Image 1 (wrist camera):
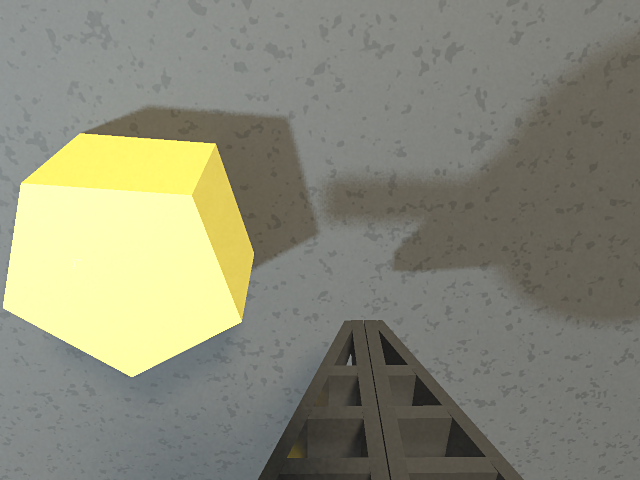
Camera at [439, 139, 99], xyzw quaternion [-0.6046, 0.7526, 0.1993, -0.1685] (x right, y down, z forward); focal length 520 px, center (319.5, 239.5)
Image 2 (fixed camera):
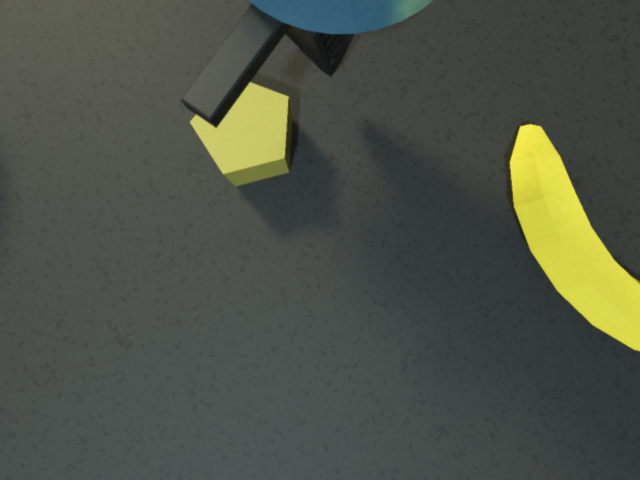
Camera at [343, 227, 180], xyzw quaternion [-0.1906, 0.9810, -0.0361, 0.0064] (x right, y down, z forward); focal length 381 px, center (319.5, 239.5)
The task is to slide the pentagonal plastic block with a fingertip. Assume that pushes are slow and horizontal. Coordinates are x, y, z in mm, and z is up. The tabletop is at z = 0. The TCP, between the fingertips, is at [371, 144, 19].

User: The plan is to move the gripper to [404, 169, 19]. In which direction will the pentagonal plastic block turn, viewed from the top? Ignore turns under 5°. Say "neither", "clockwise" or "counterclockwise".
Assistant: counterclockwise

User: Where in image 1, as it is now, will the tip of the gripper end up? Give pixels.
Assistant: [186, 207]

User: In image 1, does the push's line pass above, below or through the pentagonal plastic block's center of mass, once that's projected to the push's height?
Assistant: Above it
